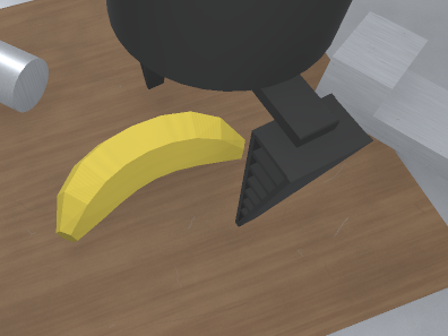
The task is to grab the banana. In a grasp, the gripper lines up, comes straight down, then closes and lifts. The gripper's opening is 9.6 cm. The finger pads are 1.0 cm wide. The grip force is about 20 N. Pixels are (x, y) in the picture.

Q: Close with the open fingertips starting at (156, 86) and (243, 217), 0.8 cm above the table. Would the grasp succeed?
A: Yes.
